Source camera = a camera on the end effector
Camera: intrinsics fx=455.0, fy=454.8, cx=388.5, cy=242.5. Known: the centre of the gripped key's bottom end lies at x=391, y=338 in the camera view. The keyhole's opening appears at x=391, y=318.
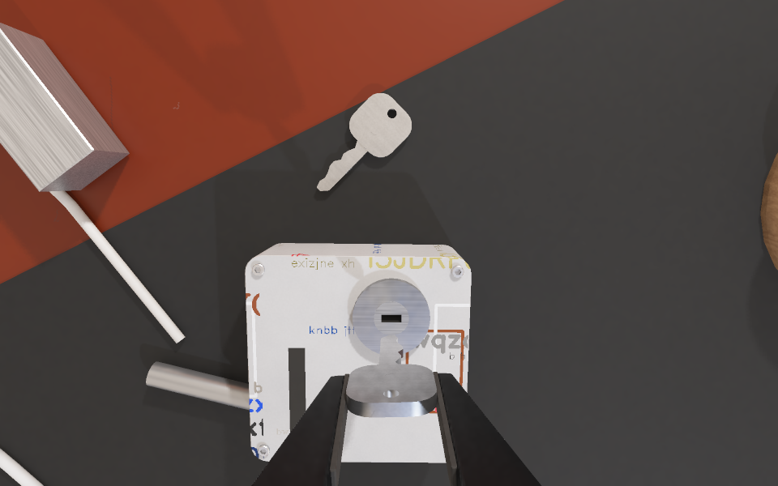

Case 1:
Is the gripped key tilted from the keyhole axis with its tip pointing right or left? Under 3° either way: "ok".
ok
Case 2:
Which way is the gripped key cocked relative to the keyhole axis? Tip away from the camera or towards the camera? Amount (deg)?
0.6° away
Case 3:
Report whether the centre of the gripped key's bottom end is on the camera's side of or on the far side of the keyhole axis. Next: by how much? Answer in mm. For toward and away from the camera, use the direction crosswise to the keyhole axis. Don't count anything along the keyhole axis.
2.7 mm to the far side
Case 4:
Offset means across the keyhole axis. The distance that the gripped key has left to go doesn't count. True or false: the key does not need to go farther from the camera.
True
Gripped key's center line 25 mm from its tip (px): x=391, y=367
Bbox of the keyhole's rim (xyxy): [381, 314, 401, 322]
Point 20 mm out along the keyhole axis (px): x=392, y=336
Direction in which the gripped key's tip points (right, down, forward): [0.01, -0.13, 0.99]
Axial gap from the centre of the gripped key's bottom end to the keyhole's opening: 15.0 mm
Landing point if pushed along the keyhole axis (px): x=391, y=325
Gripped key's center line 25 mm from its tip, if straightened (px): x=392, y=368
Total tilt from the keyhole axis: 0.9°
